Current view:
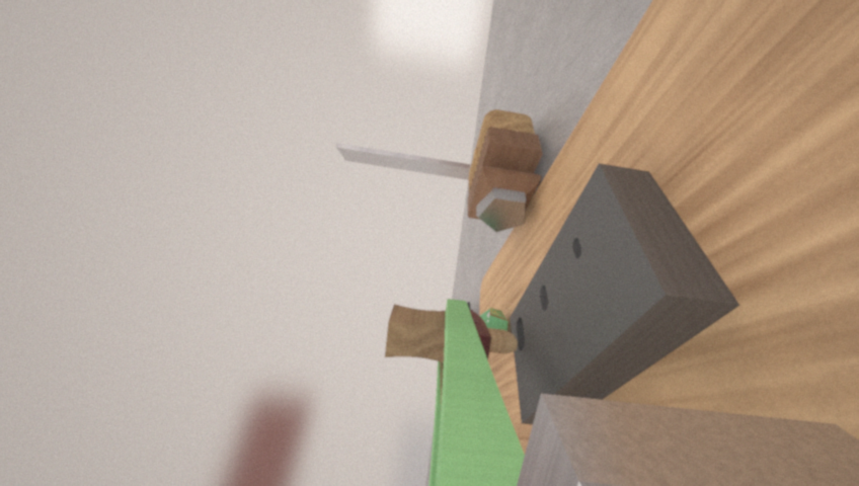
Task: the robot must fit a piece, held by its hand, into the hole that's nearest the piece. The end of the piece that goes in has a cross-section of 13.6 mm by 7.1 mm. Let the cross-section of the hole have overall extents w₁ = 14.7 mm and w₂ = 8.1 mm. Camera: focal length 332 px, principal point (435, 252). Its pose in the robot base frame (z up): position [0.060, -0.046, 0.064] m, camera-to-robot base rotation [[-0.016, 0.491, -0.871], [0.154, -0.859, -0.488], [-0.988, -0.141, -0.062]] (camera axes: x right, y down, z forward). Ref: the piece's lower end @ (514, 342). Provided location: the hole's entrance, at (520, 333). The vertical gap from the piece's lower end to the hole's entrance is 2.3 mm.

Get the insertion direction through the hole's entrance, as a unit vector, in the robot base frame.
[0.00, 0.00, -1.00]
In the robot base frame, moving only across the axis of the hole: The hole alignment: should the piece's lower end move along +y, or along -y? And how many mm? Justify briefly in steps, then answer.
Move toward the bottom of the picture ≈ -3.9 mm, along [0.67, -0.74, 0.00]
Move to the far side ≈ 0.1 mm, along [-0.74, -0.67, 0.00]
y: -3.9 × -0.74 + 0.1 × -0.67 = 2.8 mm
Answer: +y, 2.8 mm
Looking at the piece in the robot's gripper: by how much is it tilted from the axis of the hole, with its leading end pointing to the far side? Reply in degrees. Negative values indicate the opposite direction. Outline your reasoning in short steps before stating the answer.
If it were straight, the piece would be seen about 72° from end-on
It's seen about 73° from end-on
Its tail end leans 73 - 72 = 1° to the far side, so its leading end points to the near side
Answer: -1
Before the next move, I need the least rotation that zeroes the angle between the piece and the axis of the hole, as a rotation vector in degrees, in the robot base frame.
[-2, 1, 0]
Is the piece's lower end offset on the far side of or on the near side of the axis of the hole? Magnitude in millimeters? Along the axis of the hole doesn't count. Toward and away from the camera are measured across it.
near side, 0.1 mm
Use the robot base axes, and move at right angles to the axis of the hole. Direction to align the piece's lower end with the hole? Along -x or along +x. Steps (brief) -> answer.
Move toward the bottom of the picture ≈ -3.9 mm, along [0.67, -0.74, 0.00]
Move to the far side ≈ 0.1 mm, along [-0.74, -0.67, 0.00]
x: -3.9 × 0.67 + 0.1 × -0.74 = -2.7 mm
Answer: -x
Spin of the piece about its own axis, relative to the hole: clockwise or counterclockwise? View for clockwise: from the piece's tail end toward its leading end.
counterclockwise
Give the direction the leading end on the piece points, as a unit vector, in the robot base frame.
[0.01, 0.03, -1.00]
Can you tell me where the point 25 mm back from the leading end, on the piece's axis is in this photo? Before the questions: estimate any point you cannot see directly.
(454, 336)
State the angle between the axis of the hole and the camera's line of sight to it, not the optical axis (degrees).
71°
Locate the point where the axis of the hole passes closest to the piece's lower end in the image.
(514, 332)
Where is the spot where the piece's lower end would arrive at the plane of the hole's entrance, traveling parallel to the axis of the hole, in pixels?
(519, 343)
